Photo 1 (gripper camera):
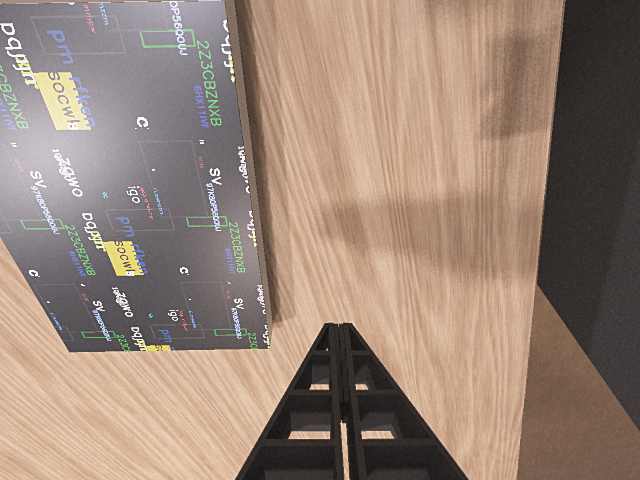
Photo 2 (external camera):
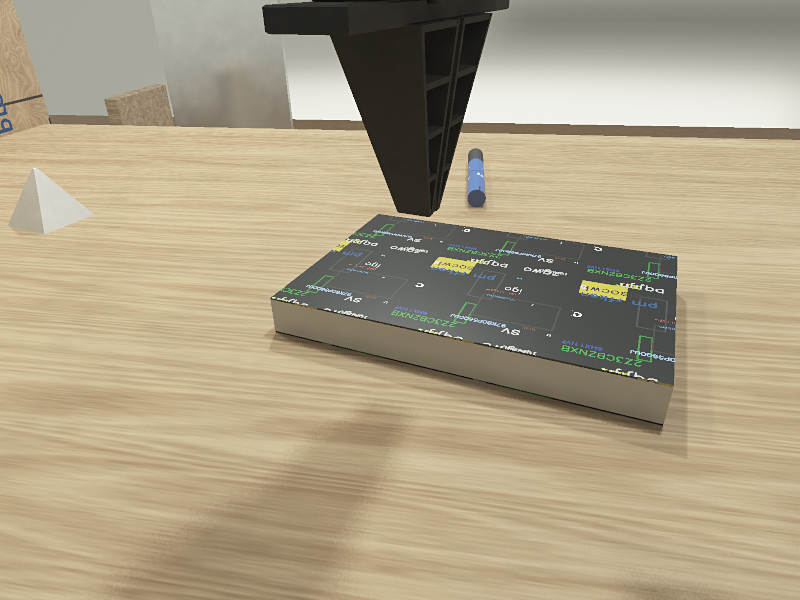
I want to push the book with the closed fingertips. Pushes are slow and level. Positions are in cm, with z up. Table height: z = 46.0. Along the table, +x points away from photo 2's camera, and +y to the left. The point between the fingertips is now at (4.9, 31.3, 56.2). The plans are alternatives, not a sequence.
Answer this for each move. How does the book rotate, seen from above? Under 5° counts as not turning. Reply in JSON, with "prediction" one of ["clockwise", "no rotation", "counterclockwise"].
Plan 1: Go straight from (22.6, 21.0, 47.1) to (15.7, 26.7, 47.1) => {"prediction": "no rotation"}
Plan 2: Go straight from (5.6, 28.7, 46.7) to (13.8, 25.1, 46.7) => {"prediction": "counterclockwise"}
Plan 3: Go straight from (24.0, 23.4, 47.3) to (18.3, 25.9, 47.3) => {"prediction": "no rotation"}
